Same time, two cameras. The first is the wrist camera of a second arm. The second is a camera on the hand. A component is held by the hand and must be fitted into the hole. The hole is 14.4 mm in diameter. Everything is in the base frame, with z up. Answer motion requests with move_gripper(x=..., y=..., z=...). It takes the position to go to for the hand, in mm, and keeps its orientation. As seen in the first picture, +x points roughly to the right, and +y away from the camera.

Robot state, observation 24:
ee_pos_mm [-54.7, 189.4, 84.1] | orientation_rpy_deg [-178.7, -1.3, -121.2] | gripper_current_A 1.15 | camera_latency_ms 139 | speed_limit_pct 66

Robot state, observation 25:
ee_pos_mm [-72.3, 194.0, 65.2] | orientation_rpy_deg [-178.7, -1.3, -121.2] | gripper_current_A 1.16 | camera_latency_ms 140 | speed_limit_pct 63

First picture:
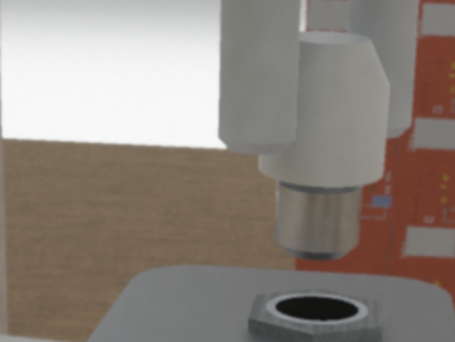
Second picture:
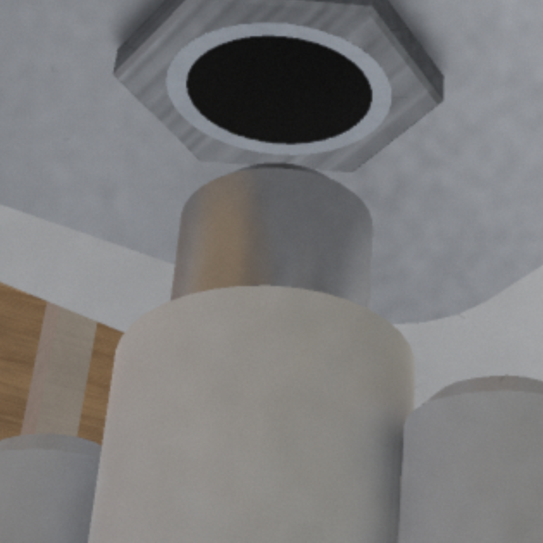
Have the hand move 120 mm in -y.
move_gripper(x=-72.3, y=74.0, z=65.2)
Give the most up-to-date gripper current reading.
1.16 A
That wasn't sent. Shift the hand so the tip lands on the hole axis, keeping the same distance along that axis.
move_gripper(x=-71.7, y=194.5, z=65.2)
